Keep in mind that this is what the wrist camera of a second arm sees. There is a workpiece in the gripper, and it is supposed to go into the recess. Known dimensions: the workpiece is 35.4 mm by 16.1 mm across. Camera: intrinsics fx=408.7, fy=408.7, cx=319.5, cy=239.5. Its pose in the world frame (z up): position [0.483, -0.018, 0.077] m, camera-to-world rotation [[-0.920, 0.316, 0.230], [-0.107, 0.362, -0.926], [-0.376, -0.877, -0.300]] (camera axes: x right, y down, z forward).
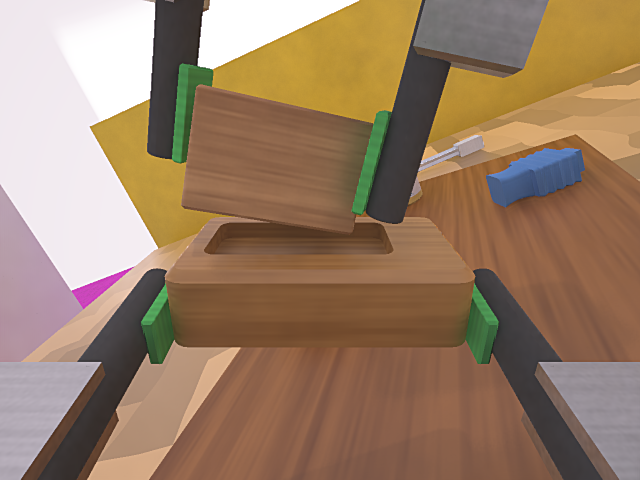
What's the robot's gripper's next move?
Swing the workpiece's rear end 12° to the left and 9° toward the viewer, pivoting on its leading end. Turn it 10° clockwise, as seen from its rear end. Shift the workpiece 7.0 mm to the right. Then slide it straight in.
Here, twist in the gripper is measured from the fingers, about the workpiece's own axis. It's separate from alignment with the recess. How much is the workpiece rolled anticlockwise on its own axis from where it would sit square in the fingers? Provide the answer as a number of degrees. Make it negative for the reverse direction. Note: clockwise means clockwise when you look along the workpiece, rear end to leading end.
24
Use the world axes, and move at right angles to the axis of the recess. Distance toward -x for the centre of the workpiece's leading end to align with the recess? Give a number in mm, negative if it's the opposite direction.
6.6
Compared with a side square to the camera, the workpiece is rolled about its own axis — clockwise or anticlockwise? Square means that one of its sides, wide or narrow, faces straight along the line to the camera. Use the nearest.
Anticlockwise
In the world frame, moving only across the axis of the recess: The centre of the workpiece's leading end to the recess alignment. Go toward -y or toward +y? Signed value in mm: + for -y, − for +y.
0.3
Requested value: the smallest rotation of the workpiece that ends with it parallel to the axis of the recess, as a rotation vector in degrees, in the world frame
[-10, 10, -4]
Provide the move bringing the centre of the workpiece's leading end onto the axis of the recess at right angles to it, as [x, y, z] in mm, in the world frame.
[-6.6, -0.3, -2.7]
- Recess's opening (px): (300, 236)
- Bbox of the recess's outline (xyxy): [200, 222, 396, 254]
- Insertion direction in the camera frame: [0.00, 0.93, 0.36]
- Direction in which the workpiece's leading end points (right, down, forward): [-0.19, 0.96, 0.20]
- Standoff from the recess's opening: 4.8 mm
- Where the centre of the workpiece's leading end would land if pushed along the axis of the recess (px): (269, 236)
